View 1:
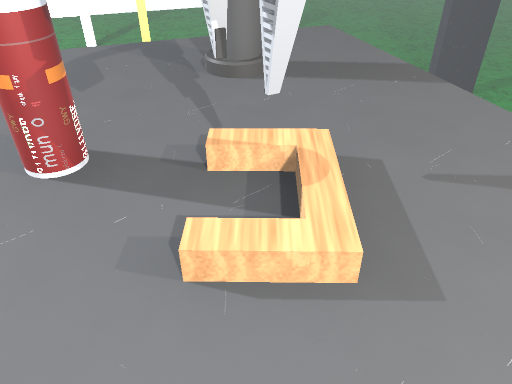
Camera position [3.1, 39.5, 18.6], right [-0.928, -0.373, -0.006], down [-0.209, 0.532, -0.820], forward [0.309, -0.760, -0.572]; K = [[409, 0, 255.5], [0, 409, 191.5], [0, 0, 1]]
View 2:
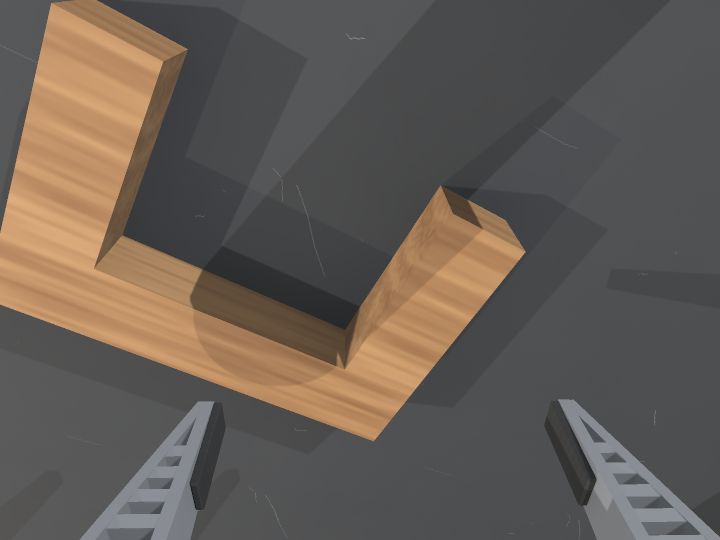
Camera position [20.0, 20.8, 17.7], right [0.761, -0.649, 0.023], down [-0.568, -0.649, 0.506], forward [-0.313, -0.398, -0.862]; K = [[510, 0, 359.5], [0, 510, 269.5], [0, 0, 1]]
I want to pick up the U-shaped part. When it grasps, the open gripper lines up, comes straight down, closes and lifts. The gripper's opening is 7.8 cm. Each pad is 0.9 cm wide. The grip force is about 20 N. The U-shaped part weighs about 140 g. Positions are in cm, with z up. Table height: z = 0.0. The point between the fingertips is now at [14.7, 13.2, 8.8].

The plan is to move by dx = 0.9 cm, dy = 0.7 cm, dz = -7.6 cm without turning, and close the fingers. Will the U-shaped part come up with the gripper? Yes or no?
No

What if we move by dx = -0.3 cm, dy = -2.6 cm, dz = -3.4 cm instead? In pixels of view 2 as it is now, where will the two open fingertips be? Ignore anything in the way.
[300, 383] and [543, 382]

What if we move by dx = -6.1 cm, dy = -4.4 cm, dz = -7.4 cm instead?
[240, 406] and [418, 405]

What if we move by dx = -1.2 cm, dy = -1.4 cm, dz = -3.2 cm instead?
[252, 380] and [500, 379]

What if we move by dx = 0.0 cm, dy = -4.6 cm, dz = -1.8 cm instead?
[349, 450] and [601, 448]

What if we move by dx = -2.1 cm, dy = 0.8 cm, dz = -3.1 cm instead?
[178, 355] and [438, 354]

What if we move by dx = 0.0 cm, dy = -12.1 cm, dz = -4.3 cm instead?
[470, 494] and [659, 492]
